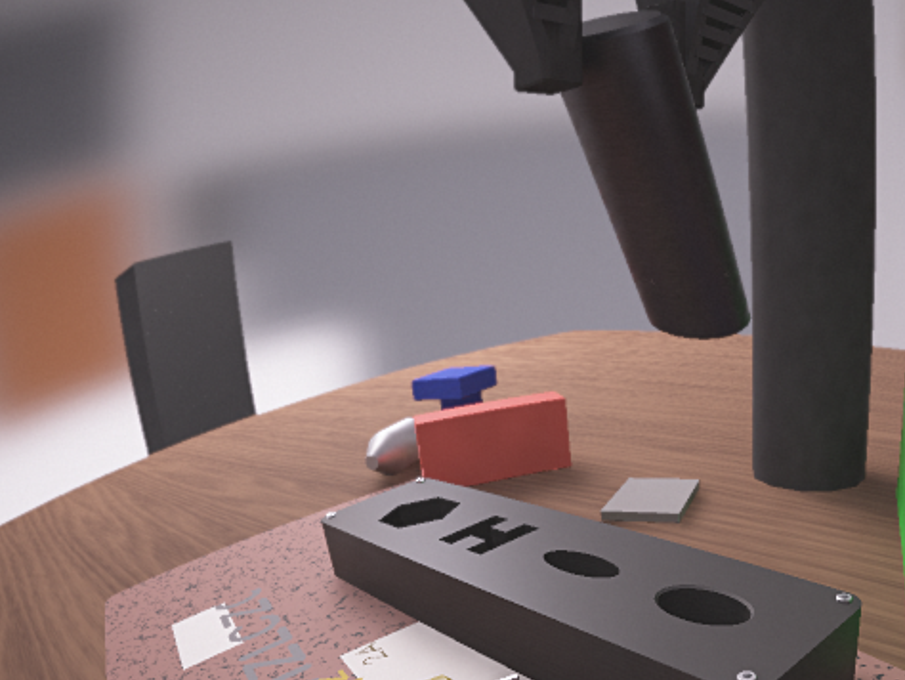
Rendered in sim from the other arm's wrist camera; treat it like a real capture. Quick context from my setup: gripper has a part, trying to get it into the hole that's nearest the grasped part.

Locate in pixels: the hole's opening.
(703, 604)

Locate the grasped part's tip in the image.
(698, 319)

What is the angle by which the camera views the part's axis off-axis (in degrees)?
54.6 degrees

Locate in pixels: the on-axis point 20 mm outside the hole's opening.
(701, 537)

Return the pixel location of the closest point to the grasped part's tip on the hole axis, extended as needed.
(695, 316)

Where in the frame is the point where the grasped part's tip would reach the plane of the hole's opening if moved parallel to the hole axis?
(705, 615)

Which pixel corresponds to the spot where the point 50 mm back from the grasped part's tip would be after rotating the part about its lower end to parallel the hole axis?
(695, 111)

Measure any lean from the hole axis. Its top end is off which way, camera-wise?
Toward the camera.

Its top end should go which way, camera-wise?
Away from the camera.

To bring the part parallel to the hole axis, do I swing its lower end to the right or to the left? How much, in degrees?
left, 12.9 degrees

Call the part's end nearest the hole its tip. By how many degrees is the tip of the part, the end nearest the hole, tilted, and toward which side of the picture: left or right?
12.9° to the right

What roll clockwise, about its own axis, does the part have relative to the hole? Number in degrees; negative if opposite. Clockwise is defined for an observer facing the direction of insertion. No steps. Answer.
0.0

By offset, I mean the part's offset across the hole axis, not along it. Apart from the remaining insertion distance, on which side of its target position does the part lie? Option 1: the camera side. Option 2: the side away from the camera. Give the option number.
1

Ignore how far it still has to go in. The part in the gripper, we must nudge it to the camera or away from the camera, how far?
Away from the camera, 6.8 mm.

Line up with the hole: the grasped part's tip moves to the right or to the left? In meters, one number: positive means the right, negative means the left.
-0.0007

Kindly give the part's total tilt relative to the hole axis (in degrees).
33.8 degrees
